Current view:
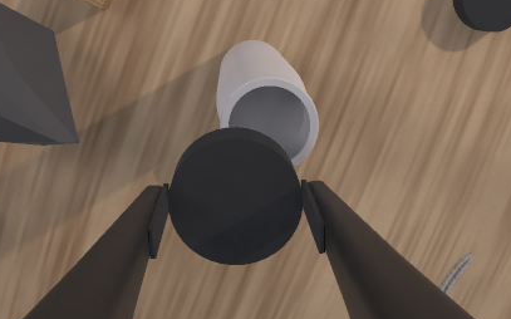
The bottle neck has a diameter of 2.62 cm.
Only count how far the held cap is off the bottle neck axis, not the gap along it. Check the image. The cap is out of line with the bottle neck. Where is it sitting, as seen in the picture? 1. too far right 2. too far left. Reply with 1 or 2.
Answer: 2
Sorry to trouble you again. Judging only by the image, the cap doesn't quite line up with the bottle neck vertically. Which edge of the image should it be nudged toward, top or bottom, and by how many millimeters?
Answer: Top, 15.2 mm
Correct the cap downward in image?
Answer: No
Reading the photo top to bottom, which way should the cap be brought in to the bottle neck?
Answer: Toward the top
